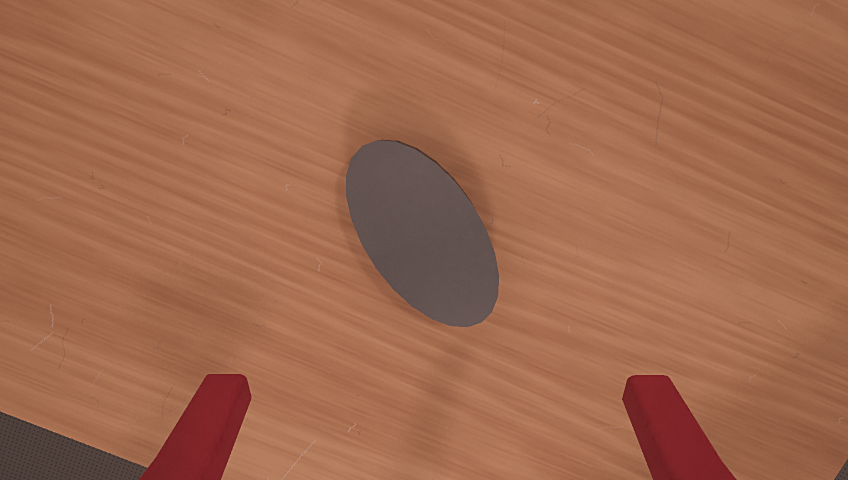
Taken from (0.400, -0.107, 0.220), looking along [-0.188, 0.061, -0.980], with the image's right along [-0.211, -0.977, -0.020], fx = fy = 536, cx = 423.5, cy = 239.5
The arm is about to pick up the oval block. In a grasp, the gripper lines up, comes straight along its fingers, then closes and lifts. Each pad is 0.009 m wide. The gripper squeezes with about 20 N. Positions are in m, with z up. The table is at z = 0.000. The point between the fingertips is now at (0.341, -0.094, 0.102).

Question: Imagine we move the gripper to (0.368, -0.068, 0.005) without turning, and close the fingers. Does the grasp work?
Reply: No

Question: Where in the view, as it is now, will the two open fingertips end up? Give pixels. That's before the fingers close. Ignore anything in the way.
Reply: (251, 230) and (468, 230)

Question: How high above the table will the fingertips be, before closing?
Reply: 0.005 m

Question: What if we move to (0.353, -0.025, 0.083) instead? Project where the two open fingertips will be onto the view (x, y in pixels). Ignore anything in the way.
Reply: (22, 363) and (342, 364)

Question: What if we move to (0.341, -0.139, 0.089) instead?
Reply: (434, 331) and (784, 332)

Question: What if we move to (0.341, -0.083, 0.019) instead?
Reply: (292, 294) and (520, 294)

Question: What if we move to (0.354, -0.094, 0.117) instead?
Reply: (207, 366) and (641, 367)

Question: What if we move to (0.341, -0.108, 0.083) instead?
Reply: (321, 345) and (650, 346)

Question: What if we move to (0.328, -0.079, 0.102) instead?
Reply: (202, 448) and (567, 450)

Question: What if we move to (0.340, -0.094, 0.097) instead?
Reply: (257, 382) and (618, 384)
